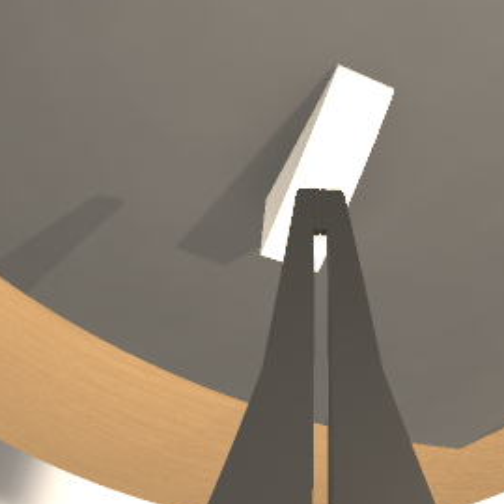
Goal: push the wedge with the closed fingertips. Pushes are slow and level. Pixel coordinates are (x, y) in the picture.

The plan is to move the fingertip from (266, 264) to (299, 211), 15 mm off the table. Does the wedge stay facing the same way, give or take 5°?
Yes
